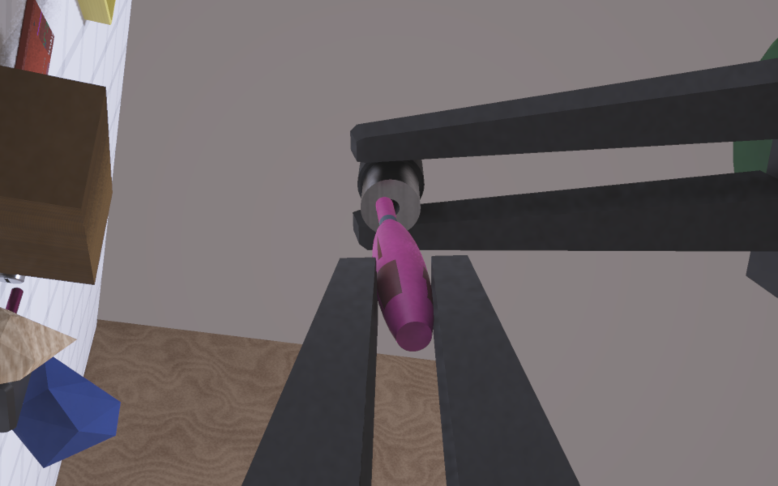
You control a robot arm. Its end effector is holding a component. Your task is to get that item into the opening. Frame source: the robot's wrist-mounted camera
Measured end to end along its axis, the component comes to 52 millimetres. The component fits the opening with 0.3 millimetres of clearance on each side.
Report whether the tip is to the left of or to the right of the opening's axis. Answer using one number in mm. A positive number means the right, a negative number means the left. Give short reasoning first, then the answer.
Tip at (384, 204), opening at (390, 207)
Gap along the axis ≈ 9.9 mm
Pushed straight in, it lands at (384, 189)
Its miss has a component of 6.3 px to the left
Scale that way ≈ 4.24 px/mm
Offset = 6.3 / 4.24 = 1.5 mm
Final answer: -1.5

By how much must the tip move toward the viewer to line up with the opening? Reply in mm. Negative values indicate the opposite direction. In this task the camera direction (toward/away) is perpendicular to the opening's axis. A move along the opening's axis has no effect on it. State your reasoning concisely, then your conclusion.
Tip at (384, 204), opening at (390, 207)
Gap along the axis ≈ 9.9 mm
Pushed straight in, it lands at (384, 189)
Its miss has a component of 18.6 px toward the viewer
Scale that way ≈ 3.98 px/mm
Offset = 18.6 / 3.98 = 4.7 mm
Final answer: -4.7

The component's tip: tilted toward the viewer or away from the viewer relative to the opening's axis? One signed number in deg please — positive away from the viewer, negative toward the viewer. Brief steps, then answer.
If it were straight, the component would be seen about 21° from end-on
It's seen about 25° from end-on
Its back end leans 25 - 21 = 4° away from the viewer, so its tip points toward the viewer
Final answer: -4

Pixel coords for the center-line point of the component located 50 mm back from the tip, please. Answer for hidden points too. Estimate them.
(412, 329)

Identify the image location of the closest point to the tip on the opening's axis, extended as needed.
(390, 224)

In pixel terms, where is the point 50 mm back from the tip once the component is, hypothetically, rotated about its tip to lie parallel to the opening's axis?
(379, 314)

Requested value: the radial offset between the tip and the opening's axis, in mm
4.9 mm
